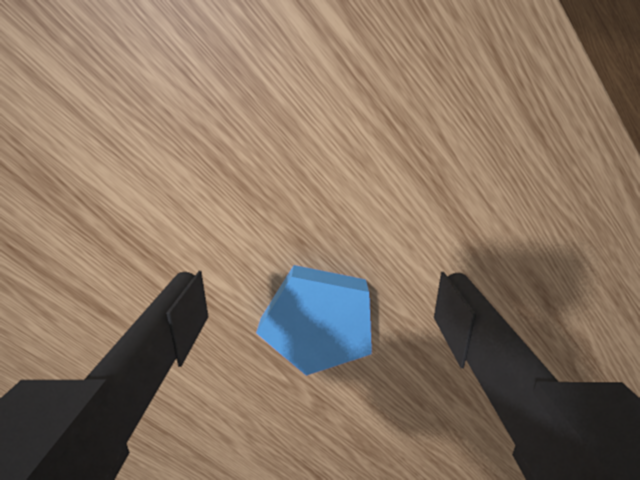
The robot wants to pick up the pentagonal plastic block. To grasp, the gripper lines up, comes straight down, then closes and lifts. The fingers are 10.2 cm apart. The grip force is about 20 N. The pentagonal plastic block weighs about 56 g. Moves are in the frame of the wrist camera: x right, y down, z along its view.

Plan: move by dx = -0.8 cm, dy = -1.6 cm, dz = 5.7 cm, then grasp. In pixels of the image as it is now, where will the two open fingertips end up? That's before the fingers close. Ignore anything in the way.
(225, 252) and (390, 252)

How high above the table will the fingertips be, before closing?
0.4 cm

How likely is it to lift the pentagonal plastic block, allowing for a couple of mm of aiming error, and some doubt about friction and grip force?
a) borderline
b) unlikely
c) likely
b

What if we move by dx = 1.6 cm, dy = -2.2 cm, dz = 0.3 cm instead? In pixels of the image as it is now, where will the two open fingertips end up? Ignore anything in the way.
(244, 245) and (470, 245)

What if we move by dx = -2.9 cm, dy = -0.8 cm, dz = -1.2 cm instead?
(124, 280) and (375, 281)
